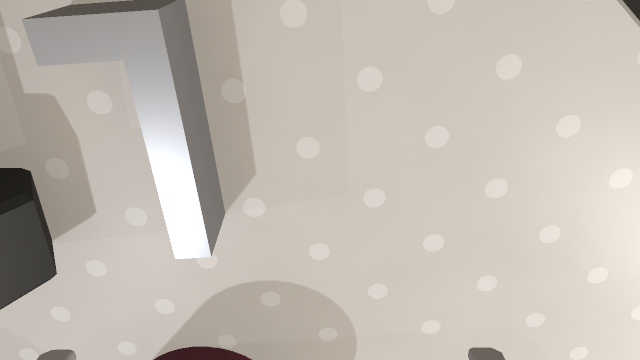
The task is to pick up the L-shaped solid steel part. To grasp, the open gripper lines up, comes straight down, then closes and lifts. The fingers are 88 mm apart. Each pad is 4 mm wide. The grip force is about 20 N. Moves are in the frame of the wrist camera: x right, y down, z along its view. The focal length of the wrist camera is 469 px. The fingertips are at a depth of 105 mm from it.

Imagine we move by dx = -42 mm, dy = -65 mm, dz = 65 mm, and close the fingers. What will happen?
It's held firmly, and lifts cleanly.

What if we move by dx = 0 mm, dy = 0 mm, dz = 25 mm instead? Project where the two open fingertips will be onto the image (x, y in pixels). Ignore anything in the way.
(122, 321) and (439, 319)

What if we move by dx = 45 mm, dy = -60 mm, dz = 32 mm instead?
(288, 109) and (588, 108)

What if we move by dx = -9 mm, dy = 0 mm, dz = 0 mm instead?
(35, 354) and (428, 352)

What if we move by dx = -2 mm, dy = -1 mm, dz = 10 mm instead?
(89, 334) and (446, 332)

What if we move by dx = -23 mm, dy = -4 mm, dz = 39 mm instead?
(67, 295) and (353, 293)

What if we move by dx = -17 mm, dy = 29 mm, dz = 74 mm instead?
(131, 358) and (362, 357)

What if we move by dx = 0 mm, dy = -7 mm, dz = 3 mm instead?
(82, 317) and (464, 315)

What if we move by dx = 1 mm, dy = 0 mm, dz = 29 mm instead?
(132, 316) and (439, 315)
